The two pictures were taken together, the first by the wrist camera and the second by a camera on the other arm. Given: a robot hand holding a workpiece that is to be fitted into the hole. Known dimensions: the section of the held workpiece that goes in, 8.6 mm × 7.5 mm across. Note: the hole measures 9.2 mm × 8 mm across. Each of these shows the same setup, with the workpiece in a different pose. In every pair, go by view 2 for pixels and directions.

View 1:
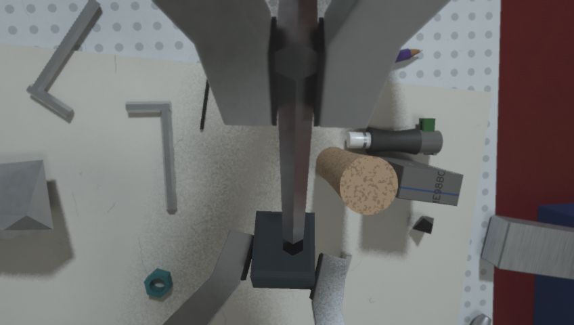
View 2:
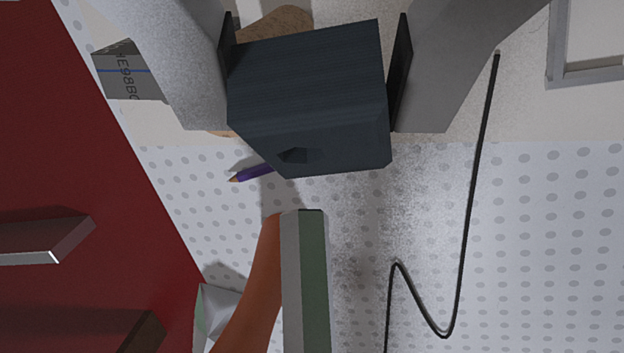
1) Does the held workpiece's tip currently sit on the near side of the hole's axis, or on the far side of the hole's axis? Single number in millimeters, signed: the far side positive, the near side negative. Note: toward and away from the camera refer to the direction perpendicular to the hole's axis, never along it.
0.0
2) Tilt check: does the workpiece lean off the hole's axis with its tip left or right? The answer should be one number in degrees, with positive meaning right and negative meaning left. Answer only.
0
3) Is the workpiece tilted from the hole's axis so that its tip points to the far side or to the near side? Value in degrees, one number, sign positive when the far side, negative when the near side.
0
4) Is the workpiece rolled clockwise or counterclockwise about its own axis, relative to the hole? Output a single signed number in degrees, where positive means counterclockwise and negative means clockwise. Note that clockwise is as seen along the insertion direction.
0
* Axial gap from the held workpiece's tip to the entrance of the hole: 10.3 mm

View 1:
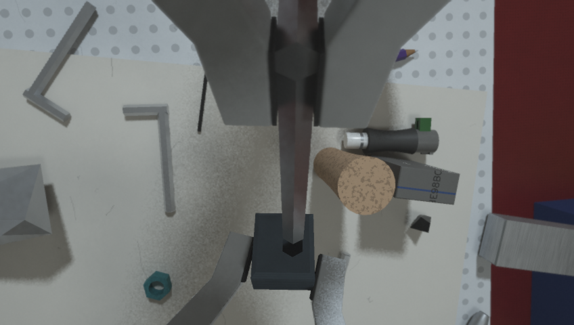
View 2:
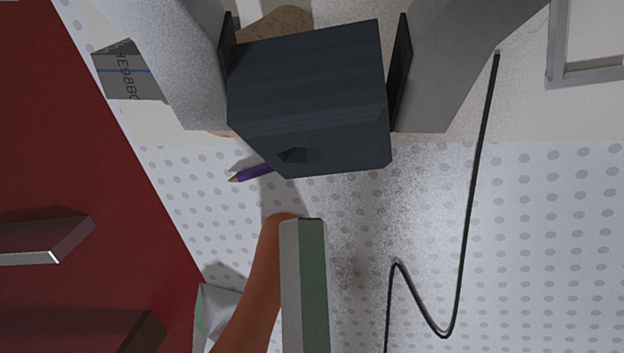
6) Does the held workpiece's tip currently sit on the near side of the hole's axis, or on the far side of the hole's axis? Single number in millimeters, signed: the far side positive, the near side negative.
0.0
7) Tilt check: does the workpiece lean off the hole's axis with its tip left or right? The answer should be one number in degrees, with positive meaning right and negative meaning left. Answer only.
0
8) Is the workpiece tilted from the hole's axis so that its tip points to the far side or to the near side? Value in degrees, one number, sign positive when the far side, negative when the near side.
0
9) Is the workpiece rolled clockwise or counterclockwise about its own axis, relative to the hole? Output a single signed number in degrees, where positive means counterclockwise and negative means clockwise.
-1
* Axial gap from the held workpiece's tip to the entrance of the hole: 11.7 mm

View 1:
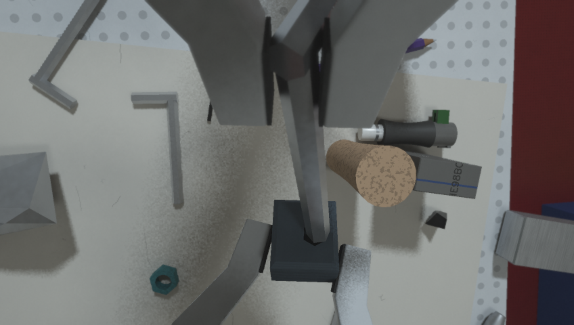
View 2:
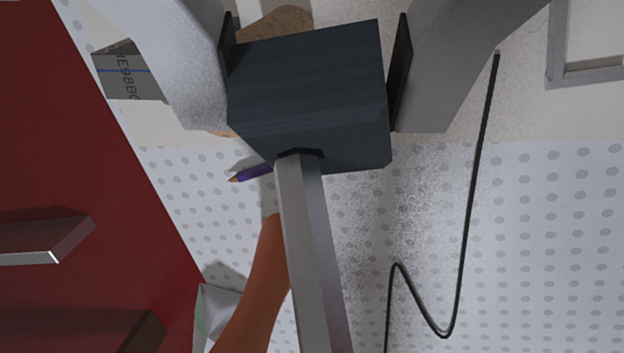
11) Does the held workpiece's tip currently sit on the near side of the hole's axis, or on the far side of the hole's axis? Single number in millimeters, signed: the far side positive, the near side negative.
0.5
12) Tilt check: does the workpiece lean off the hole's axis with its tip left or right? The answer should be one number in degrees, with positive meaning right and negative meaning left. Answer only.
-6
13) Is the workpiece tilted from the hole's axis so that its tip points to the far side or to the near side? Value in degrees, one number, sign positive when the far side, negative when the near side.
2
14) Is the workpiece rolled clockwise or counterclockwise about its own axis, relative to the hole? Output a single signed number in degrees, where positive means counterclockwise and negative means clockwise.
-22
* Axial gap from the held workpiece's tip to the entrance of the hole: 0.6 mm

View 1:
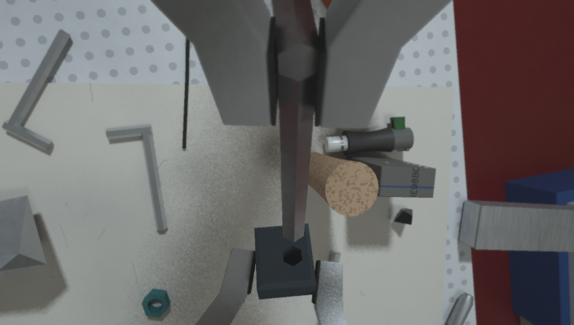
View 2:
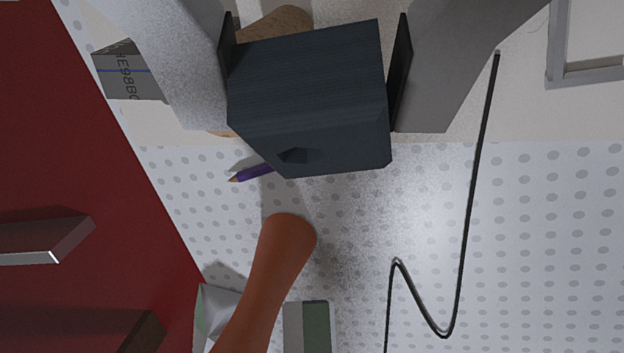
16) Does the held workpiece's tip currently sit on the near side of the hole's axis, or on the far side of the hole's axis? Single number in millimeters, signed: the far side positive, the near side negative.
0.0
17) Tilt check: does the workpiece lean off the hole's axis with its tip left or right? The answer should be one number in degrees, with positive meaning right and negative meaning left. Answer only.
0
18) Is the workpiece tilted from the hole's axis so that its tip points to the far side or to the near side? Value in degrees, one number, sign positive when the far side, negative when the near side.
0
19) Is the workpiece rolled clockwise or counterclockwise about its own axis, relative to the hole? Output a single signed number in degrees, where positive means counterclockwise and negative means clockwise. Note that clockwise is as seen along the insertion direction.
0
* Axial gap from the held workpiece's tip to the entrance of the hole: 24.5 mm

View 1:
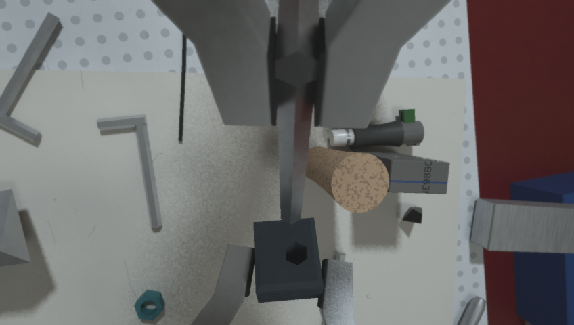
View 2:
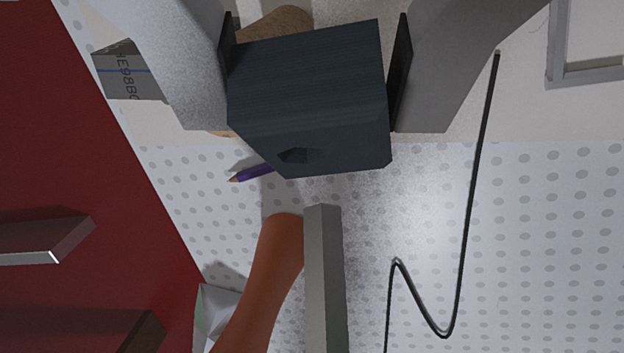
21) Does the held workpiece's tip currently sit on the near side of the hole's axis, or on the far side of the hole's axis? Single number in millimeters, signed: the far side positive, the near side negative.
12.2
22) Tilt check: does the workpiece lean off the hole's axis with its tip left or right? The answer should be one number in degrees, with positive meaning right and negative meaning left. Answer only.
1
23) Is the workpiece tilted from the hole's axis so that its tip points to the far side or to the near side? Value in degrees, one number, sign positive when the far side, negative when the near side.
6
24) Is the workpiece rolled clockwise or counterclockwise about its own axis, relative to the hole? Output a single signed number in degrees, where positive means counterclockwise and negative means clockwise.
-7
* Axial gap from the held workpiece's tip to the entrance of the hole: 7.2 mm

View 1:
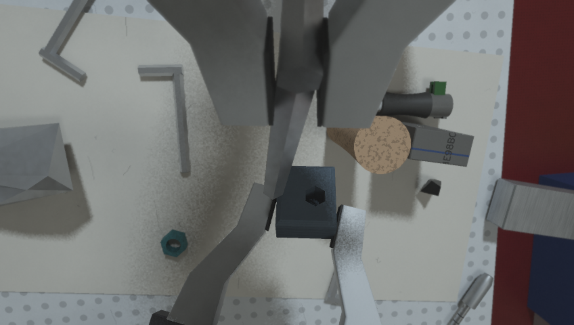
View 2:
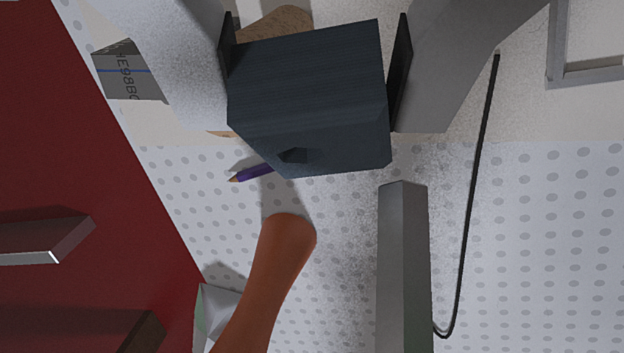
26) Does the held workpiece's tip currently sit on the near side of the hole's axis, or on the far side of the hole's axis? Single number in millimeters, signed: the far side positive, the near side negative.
-3.3
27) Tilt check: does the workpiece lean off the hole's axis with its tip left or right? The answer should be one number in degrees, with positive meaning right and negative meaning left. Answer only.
7
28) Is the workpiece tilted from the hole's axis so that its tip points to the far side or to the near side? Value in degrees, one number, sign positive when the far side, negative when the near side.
9
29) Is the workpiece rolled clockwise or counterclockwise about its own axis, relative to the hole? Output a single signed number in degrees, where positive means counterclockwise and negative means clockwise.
0
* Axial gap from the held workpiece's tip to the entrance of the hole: 8.4 mm
